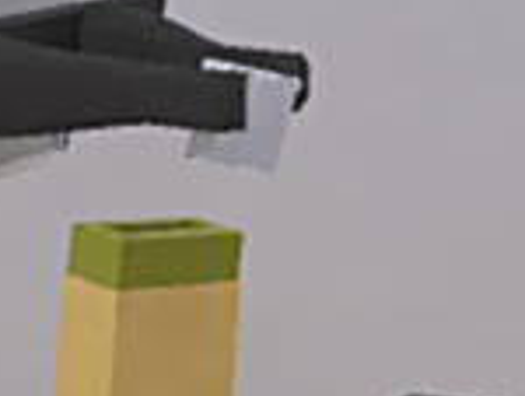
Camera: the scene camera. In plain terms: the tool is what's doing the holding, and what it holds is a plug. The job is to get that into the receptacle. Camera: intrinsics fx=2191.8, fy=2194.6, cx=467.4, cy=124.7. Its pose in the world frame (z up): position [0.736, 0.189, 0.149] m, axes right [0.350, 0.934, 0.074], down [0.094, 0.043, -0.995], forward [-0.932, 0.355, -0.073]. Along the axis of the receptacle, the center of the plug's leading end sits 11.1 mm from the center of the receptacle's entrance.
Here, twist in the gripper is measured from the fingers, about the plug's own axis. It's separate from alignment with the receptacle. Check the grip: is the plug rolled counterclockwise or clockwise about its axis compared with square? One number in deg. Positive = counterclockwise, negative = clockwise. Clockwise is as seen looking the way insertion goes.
-13
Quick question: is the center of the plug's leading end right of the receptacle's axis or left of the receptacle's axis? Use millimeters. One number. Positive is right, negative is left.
11.5
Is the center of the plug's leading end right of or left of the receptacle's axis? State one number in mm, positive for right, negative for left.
11.5
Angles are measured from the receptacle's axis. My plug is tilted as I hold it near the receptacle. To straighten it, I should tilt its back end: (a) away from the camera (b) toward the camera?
b
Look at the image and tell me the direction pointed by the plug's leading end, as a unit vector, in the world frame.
[-0.02, -0.18, -0.98]
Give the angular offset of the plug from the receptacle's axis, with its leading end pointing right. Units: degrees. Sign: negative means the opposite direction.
-8
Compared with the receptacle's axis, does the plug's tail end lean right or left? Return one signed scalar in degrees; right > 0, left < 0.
8
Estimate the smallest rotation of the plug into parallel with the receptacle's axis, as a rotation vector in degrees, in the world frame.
[8, 2, -1]
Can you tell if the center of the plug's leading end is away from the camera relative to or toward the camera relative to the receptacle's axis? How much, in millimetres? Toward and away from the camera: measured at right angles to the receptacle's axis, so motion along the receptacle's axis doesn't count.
Unclear from this view: somewhere between 3.0 mm away and 18.0 mm away. A closer look or another angle would help.
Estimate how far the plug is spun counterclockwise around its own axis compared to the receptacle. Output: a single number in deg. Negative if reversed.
7
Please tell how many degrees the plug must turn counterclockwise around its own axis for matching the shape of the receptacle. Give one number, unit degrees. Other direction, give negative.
-7
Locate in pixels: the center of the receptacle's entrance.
[159, 226]
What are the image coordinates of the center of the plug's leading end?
[230, 164]
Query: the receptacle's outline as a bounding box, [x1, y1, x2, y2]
[102, 220, 214, 233]
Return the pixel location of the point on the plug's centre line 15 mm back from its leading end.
[250, 86]
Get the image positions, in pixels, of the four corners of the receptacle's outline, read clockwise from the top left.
[102, 226], [192, 220], [214, 227], [125, 233]
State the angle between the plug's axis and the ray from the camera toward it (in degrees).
86°
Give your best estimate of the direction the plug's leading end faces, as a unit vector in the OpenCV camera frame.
[-0.25, 0.97, 0.03]
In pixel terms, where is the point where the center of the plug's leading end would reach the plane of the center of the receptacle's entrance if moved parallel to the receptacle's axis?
[223, 223]
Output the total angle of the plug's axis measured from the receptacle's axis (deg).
9°
